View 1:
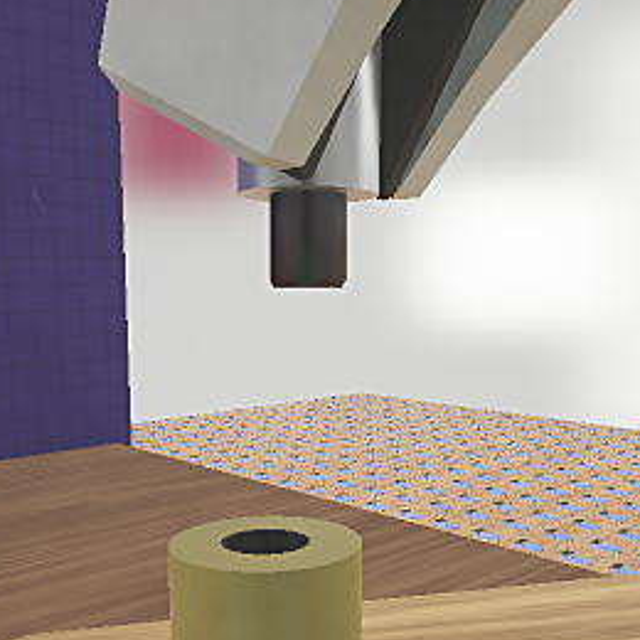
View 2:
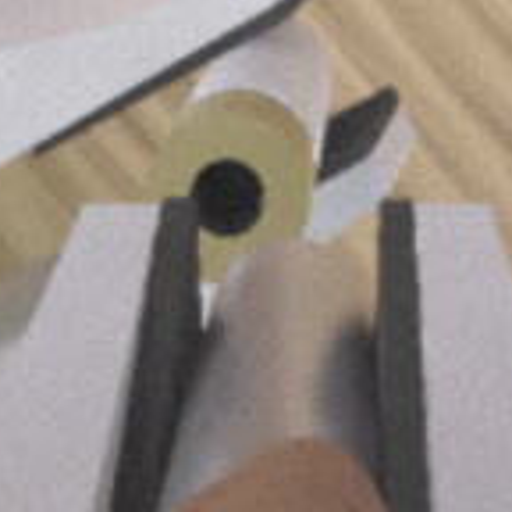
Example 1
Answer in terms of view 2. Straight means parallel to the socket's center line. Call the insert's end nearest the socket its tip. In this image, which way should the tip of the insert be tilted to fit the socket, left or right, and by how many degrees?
Right, 2 degrees
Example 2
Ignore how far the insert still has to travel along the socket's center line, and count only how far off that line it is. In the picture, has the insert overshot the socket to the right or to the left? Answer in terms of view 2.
It has overshot to the right.
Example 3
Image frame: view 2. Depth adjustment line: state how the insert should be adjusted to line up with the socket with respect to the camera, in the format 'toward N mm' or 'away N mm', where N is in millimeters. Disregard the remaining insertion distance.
away 2.0 mm
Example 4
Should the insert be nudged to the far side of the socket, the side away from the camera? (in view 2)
Yes
